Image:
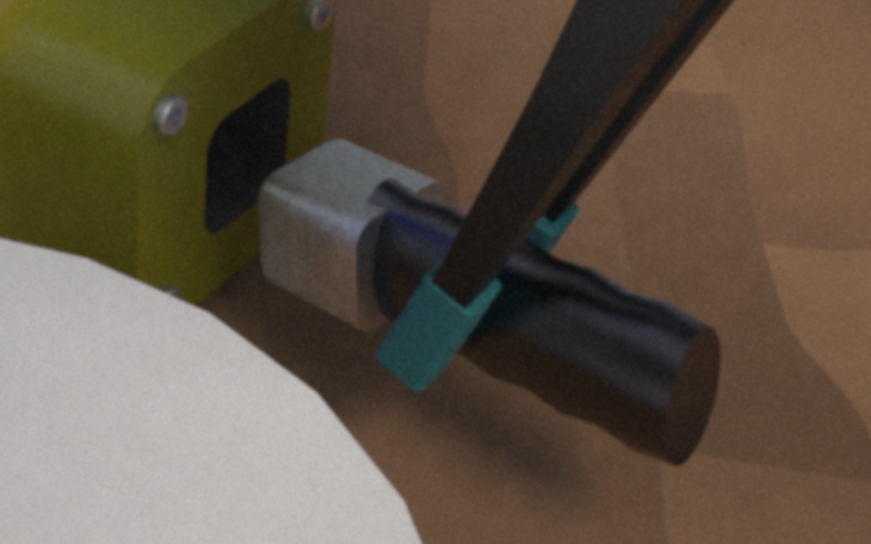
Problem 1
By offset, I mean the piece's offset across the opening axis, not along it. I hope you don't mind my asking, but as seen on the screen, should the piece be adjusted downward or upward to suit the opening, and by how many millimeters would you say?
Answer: Upward, 3.3 mm
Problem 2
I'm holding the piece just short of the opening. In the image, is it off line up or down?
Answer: down
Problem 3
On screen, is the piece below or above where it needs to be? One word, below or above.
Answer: below
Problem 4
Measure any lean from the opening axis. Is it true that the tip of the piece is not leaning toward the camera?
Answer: Yes
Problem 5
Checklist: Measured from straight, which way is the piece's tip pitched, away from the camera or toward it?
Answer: The tip is pitched 11° away from the camera.
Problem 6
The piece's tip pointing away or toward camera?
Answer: away
